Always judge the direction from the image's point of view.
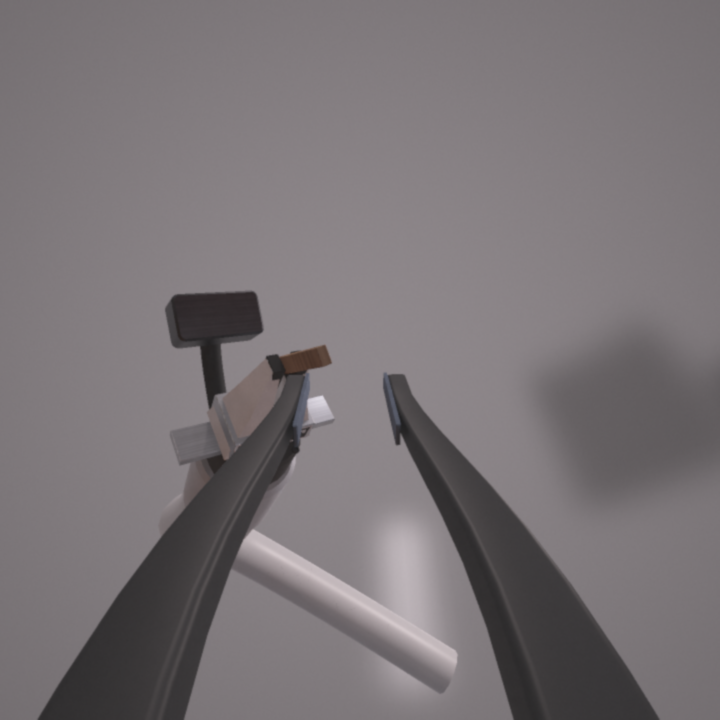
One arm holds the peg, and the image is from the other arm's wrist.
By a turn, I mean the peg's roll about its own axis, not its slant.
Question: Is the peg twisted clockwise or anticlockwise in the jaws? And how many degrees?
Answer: anticlockwise, 10.9°
